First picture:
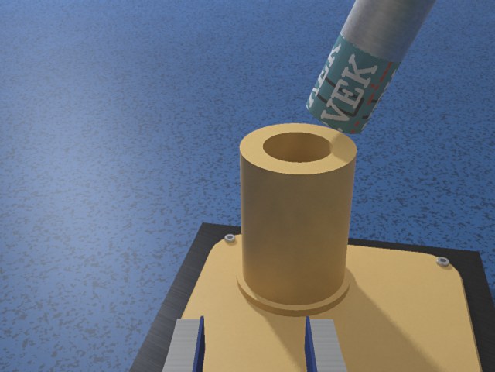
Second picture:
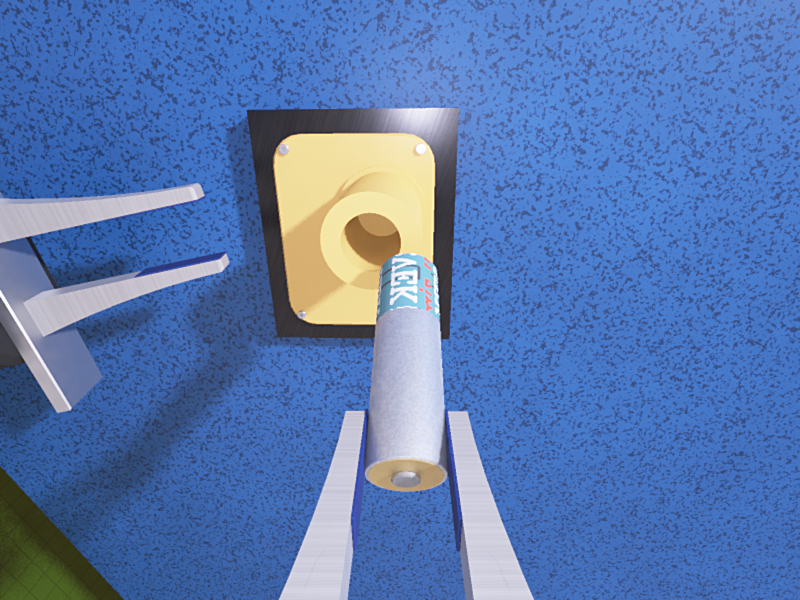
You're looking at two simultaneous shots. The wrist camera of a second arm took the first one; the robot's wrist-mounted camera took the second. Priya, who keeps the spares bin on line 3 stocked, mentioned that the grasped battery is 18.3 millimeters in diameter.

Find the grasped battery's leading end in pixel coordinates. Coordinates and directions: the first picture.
(334, 117)

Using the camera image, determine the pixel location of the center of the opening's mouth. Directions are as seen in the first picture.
(297, 146)

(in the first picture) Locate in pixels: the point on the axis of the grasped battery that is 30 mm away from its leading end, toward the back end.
(384, 20)

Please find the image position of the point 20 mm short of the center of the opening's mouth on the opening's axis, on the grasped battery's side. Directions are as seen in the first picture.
(300, 77)

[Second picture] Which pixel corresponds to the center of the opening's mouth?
(370, 242)

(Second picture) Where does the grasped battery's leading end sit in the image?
(408, 274)

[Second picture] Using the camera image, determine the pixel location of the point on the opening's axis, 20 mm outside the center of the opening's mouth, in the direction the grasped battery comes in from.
(363, 263)

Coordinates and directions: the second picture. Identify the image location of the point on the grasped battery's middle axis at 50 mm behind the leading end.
(406, 414)

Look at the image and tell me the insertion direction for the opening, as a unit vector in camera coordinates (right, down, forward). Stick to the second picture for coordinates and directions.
[0.04, -0.40, 0.91]

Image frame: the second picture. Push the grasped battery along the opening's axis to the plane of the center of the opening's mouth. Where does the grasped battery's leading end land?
(408, 269)

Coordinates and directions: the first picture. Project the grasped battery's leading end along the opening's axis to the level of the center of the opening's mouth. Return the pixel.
(333, 131)

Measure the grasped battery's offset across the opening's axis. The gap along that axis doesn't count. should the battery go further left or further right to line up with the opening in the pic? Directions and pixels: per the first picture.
further left

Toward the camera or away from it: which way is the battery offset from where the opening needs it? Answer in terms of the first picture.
Away

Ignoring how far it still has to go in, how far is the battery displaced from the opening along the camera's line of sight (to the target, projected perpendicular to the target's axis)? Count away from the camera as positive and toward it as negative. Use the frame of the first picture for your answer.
+12 mm

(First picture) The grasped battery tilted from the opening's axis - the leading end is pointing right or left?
Left

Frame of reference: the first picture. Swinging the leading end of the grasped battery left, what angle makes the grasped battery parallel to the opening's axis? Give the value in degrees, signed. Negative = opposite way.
-22

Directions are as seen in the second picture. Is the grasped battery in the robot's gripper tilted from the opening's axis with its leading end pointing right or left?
Left
